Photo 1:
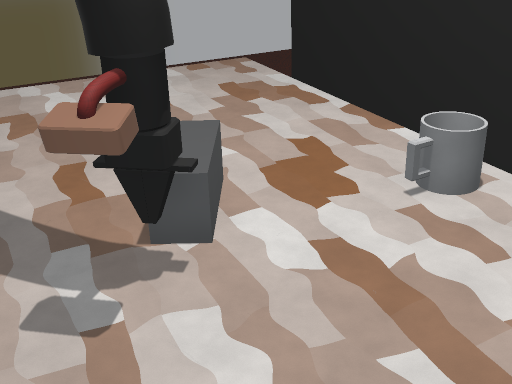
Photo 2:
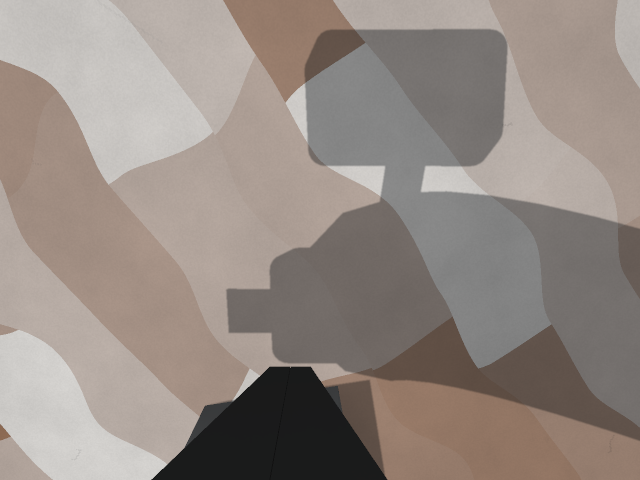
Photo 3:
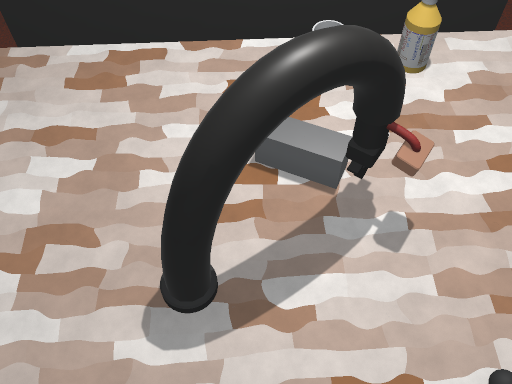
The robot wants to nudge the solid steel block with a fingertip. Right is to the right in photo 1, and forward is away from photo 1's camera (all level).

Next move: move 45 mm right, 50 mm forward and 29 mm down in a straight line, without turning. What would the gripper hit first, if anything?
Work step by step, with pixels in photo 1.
Path of the gripper's tip: (152, 220) to (205, 221)
Height above the table: 44 mm to 15 mm
After 27 mm, a finger hits the solid steel block at (150, 174).
Answer: The solid steel block
